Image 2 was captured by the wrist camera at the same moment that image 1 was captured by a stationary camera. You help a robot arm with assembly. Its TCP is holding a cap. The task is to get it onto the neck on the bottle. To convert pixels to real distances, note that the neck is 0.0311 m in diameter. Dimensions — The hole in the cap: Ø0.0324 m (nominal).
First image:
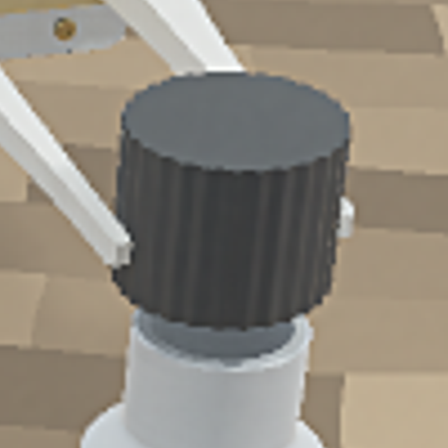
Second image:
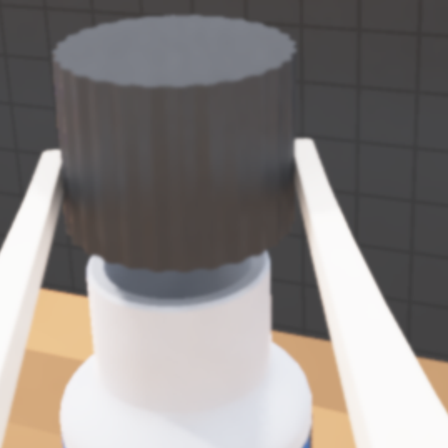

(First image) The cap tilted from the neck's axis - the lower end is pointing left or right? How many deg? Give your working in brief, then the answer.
Lower end at (220, 275)
20 mm back along its center line: (231, 169)
If it were straight, that would be at (233, 169)
The difference has a component of 2.3 px left
At about 6.02 px/mm, that's 2.3 / 6.02 = 0.4 mm
Its top leans asin(0.4 / 20) = 1° that way, so its lower end points right
Answer: 1° right

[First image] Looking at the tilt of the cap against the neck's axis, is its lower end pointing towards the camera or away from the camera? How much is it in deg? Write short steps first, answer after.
If it were straight, the cap would be seen about 62° from end-on
It's seen about 62° from end-on
Its top leans 62 - 62 = 0°
Answer: 0°

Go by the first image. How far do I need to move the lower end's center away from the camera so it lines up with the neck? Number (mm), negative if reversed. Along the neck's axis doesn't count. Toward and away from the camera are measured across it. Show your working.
The first image: lower end at (220, 275), neck at (221, 323)
The second image: lower end at (180, 215), neck at (178, 260)
Let g be the gap along the axis, d the offset away from the first image's camera, and s the offset to the right in the first image
s ≈ -1.1 mm
In the first image it looks 8.1 mm out along the axis: 0.88 g + 0.48 d = 8.1
In the second image it looks 7.3 mm out along the axis: 0.88 g - 0.43 d + 0.22 s = 7.3
Solving: g = 8.9 mm, d = 0.6 mm
Answer: -0.6
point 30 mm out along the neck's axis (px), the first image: (241, 165)
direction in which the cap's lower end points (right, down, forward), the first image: [0.02, 0.78, 0.63]
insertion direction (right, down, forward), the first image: [0.00, 0.78, 0.62]
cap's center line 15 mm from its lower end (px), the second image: (177, 131)
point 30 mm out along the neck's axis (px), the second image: (168, 93)
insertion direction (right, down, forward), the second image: [0.04, 0.93, 0.36]
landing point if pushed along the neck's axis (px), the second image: (182, 263)
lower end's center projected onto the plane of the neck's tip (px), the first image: (215, 320)
